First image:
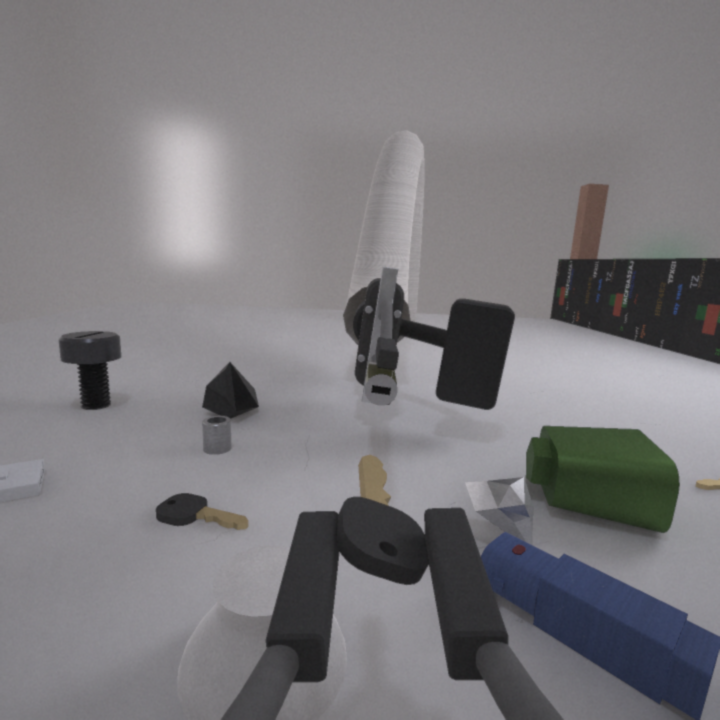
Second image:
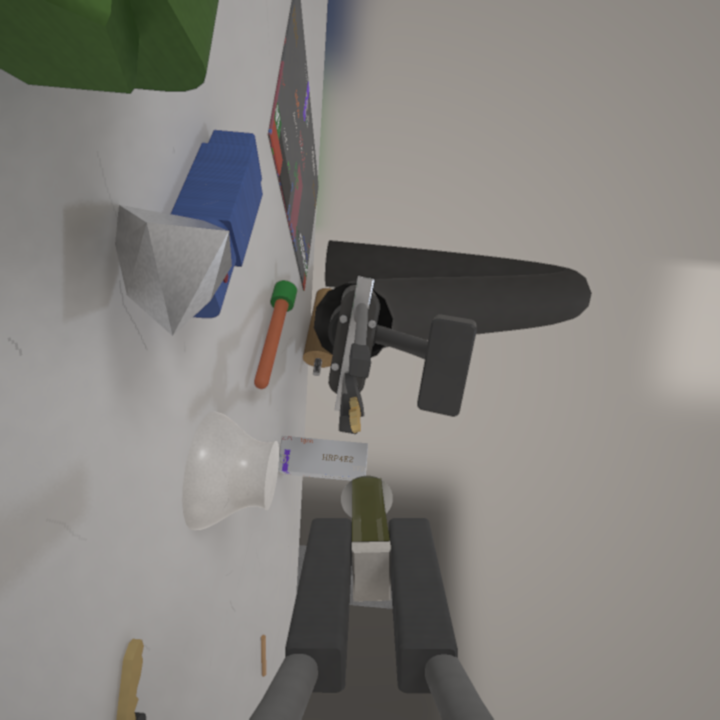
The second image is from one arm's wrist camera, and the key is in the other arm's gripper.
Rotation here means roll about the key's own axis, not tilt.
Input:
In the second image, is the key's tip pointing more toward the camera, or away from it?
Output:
toward
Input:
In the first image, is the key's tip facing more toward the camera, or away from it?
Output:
away
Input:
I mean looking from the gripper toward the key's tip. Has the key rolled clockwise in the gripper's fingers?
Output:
yes
